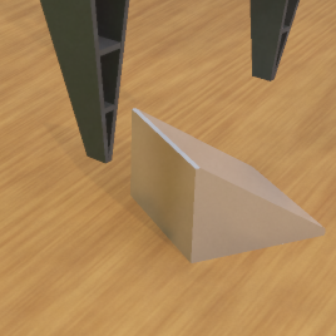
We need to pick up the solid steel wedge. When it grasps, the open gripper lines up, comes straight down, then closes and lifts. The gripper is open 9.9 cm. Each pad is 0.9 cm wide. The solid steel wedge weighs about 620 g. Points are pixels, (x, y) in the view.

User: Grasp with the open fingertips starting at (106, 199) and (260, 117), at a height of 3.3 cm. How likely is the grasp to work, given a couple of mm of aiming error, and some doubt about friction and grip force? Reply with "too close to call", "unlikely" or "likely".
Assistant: unlikely
